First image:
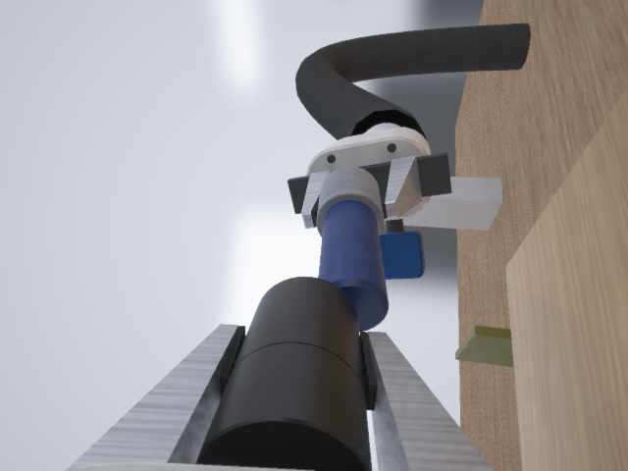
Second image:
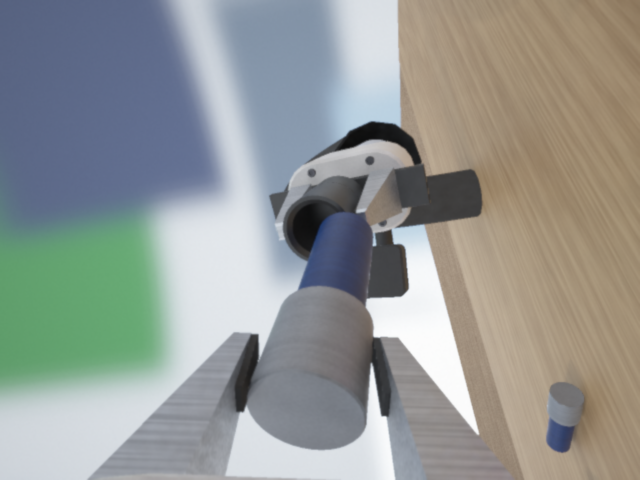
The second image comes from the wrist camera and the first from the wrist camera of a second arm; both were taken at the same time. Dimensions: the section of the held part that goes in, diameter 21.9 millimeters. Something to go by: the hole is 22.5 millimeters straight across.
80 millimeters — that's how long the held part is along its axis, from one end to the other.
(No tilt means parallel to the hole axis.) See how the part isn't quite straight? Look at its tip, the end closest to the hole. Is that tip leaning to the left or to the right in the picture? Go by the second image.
Left
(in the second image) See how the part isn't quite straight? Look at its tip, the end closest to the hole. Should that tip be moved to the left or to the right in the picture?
Right
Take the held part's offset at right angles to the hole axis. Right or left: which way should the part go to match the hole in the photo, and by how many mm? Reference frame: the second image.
Left, 13.3 mm
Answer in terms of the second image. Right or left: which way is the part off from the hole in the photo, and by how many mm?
Right, 13.3 mm
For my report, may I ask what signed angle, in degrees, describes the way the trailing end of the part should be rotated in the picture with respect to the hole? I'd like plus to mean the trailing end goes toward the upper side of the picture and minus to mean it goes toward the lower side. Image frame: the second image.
+12°
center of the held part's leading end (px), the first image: (351, 310)
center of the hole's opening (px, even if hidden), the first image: (306, 323)
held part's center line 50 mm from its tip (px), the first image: (350, 224)
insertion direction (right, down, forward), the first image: [-0.06, 0.31, -0.95]
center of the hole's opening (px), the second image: (316, 230)
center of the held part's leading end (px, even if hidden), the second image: (346, 234)
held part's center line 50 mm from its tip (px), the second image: (325, 322)
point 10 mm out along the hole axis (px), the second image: (310, 237)
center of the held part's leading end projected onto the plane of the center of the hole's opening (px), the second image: (348, 231)
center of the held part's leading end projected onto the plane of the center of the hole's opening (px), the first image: (352, 318)
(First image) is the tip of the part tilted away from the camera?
yes
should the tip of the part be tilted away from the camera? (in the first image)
no
